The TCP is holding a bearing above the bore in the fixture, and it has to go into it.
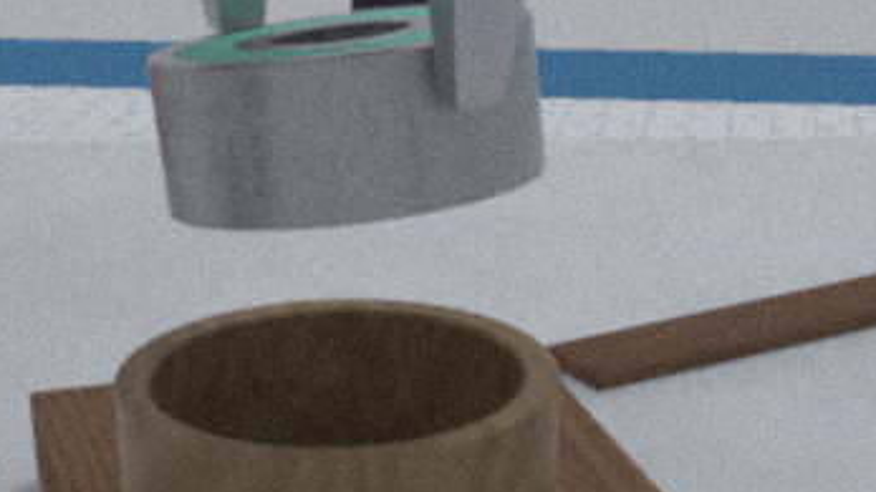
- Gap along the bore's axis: 21.1 mm
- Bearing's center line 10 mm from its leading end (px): (346, 100)
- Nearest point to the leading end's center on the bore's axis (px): (330, 199)
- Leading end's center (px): (357, 187)
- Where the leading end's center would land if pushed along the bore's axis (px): (361, 357)
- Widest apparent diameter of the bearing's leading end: 378 px
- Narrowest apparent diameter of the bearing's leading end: 68 px
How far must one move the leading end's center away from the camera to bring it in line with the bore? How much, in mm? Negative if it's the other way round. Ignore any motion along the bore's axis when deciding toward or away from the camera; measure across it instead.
-4.8
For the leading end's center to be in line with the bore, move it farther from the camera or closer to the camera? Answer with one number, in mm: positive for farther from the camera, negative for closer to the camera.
-4.8
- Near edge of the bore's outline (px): (337, 445)
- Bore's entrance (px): (336, 372)
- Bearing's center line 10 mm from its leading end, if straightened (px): (354, 101)
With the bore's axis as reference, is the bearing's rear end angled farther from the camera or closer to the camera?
Farther
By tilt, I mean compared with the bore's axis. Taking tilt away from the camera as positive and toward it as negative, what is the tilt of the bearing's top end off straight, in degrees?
+6°
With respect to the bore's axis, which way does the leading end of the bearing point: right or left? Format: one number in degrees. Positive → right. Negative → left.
5
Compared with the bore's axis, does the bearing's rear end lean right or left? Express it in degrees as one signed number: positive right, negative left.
-5
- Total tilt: 8 deg
